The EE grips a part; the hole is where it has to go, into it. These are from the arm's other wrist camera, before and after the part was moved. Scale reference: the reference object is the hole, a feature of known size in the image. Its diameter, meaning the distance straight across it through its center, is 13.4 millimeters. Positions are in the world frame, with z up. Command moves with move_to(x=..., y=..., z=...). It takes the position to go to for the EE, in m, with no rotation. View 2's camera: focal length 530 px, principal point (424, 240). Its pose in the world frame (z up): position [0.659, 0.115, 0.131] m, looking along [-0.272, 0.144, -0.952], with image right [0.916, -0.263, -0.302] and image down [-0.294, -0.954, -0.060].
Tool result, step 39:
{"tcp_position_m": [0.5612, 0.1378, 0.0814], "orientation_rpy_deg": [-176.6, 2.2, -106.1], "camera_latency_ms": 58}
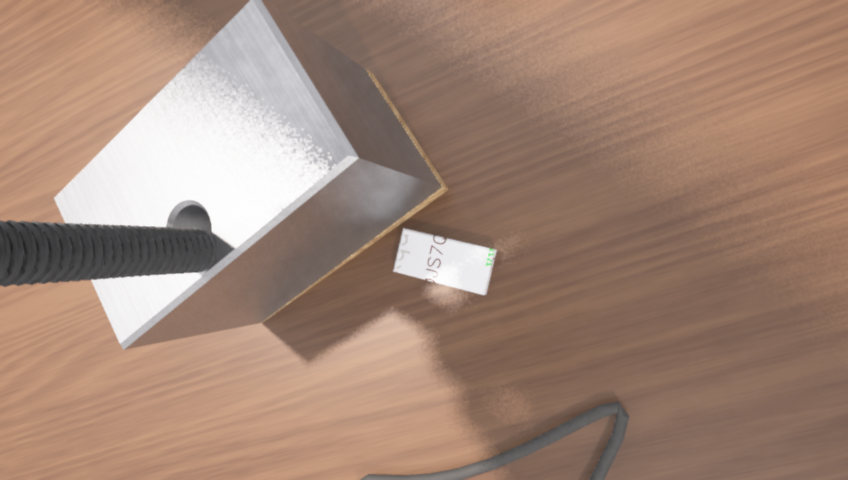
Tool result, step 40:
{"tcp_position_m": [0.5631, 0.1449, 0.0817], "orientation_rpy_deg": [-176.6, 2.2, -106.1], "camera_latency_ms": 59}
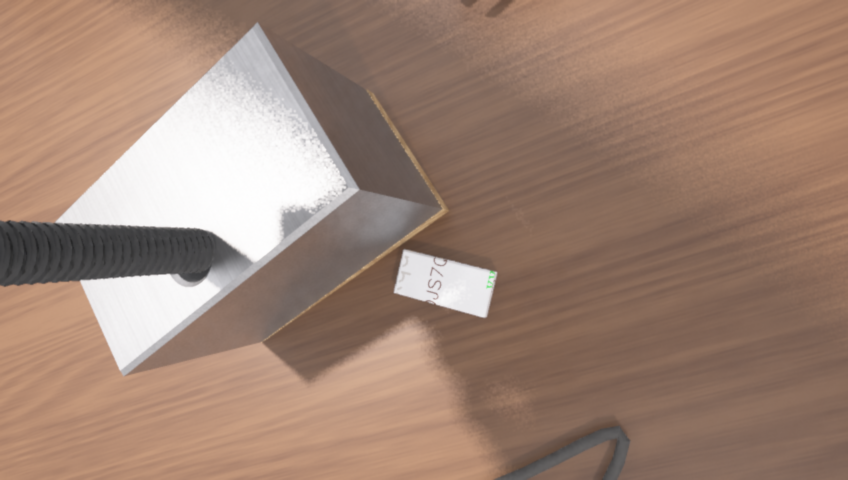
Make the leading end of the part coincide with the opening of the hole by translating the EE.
move_to(x=0.5585, y=0.1443, z=0.0803)
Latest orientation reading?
[-176.6, 2.2, -106.1]
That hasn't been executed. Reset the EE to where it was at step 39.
move_to(x=0.5612, y=0.1378, z=0.0814)
